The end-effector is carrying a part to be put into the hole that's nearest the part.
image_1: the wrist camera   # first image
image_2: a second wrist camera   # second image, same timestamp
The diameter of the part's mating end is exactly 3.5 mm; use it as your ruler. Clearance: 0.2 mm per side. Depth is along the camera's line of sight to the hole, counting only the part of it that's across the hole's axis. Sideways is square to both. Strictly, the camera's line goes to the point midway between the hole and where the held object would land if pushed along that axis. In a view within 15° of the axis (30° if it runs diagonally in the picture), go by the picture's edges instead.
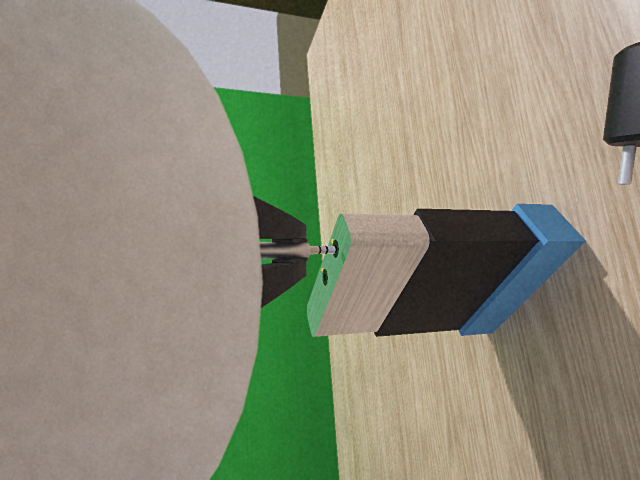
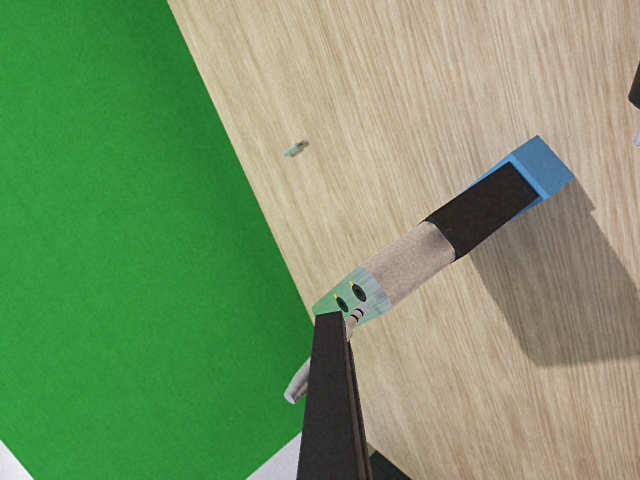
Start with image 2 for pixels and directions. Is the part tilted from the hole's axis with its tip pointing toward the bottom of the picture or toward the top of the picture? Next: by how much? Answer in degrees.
11° up

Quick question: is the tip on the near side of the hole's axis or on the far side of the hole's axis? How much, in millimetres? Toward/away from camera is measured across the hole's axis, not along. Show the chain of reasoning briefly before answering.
Image 2: tip at [365, 305], hole at [359, 292]
Image 1: tip at [333, 249], hole at [335, 248]
Let g be the gap along the axis, d the offset away from image 2's camera, and s the offset downward in image 2
s ≈ 5.1 mm
In image 2 it looks 0.8 mm out along the axis: 0.9 g + 0.44 d - 0.01 s = 0.8
In image 1 it looks 0.4 mm across the axis (down is positive): 0.69 d + 0.72 s = 0.4
Solving: g = 3.3 mm, d = -4.7 mm
=> 4.7 mm to the near side

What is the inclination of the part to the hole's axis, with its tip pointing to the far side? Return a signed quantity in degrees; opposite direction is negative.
11

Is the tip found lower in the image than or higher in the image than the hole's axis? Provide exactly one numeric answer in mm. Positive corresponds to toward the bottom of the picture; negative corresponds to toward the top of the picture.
5.1
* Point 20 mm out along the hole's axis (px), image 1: [292, 249]
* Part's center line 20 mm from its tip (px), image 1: [293, 250]
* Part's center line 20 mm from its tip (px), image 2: [335, 341]
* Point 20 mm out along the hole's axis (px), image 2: [320, 320]
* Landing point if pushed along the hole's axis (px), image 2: [371, 300]
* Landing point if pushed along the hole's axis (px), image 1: [341, 249]

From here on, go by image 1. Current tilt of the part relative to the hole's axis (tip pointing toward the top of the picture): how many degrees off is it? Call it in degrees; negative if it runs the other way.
0

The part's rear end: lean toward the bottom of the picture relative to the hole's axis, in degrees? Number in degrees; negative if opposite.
0

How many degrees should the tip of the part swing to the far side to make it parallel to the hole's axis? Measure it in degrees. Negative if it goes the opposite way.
-16

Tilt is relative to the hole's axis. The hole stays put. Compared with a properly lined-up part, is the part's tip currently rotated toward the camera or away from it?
The tip is rotated 16° away from the camera.
